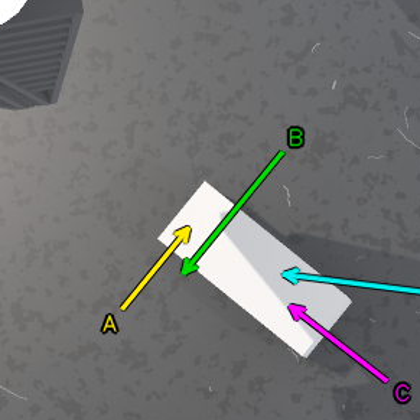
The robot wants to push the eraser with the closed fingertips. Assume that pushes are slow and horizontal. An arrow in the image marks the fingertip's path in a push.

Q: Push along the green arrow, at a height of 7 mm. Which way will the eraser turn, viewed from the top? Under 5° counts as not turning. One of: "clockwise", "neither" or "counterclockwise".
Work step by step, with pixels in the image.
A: The push goes from (281, 152) to (184, 272).
In the image, it goes mostly down.
The center of mass is at (256, 270).
The push's line passes left of the center of mass.
Pushing down, left of the center of mass, turns it counterclockwise.
Answer: counterclockwise
